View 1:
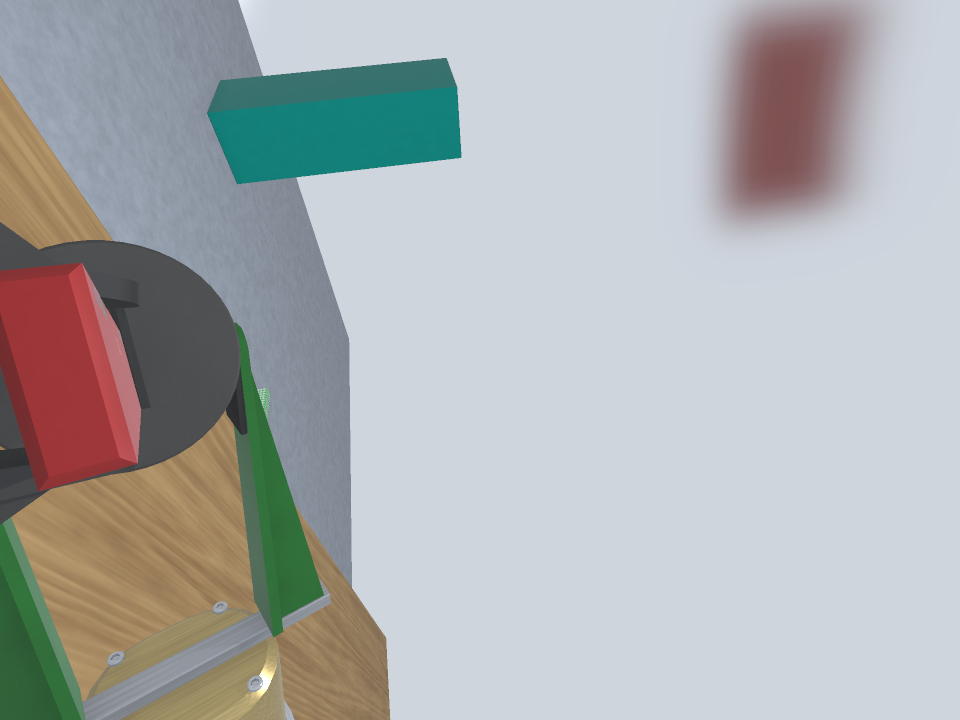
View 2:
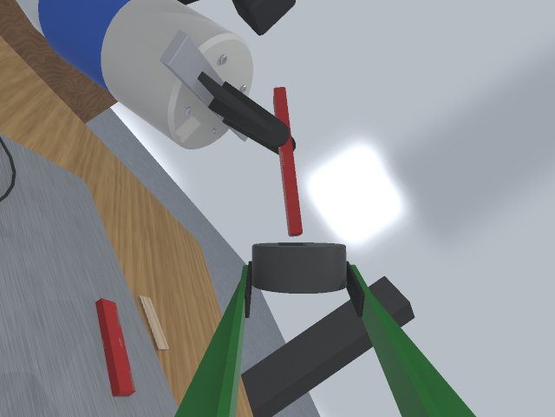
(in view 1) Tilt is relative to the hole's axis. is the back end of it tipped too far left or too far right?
left
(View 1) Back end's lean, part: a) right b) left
b
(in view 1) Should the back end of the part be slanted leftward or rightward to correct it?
It should be slanted rightward.
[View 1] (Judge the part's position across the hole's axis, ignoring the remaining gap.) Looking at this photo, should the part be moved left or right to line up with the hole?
It should be moved left.
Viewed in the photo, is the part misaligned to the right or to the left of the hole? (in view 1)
Right
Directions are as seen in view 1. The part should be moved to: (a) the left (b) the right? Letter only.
a
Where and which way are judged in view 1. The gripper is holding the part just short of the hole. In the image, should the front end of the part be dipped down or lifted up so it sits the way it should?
up
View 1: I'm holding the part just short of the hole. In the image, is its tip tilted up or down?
Down
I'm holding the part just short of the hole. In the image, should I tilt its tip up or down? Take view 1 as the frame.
Up
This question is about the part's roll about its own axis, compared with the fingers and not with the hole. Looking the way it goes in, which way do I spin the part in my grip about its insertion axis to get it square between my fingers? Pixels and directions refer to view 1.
Clockwise
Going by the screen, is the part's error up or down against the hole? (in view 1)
The error is down on the screen.
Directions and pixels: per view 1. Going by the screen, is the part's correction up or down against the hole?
The correction is up on the screen.
